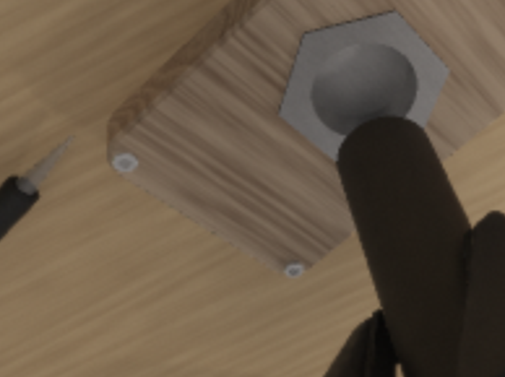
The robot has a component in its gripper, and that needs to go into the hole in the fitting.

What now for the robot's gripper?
Shift the component 1.8 mm right. Then guide it straight in.
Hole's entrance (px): x=365, y=92
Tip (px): x=384, y=157
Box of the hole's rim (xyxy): [311, 43, 417, 137]
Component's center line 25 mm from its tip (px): x=411, y=224
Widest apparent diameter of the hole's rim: 108 px
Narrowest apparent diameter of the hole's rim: 92 px
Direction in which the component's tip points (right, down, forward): [-0.28, -0.65, 0.71]
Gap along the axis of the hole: 26.6 mm
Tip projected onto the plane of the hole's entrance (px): x=360, y=99
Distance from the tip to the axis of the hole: 2.3 mm
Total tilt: 0°
